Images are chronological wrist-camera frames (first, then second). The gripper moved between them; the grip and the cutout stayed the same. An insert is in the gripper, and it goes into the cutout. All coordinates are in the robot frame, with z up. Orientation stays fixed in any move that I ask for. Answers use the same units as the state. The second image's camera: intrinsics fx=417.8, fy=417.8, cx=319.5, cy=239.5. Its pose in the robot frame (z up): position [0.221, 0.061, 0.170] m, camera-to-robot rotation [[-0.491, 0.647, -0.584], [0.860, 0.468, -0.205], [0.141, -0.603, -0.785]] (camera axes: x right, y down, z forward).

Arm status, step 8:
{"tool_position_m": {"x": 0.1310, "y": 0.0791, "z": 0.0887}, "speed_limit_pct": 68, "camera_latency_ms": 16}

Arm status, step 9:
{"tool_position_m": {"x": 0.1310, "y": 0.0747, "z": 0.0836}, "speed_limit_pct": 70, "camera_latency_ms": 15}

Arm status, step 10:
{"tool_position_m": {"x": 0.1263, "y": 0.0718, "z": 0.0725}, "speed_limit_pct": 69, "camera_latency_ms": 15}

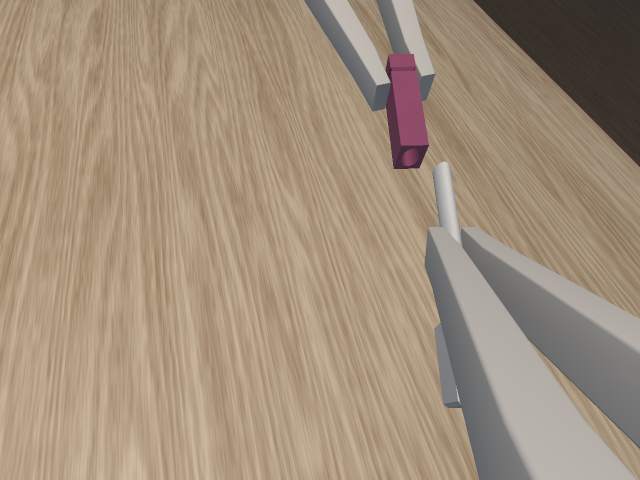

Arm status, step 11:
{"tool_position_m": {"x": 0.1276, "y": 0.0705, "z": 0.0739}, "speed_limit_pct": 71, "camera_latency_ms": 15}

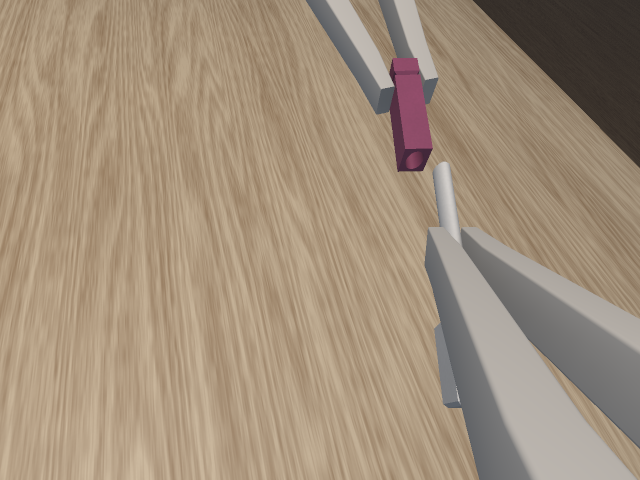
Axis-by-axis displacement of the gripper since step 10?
{"x": 0.0013, "y": -0.0013, "z": 0.0014}
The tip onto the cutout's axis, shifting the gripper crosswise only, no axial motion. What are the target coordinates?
{"x": 0.1340, "y": 0.0623, "z": 0.0770}
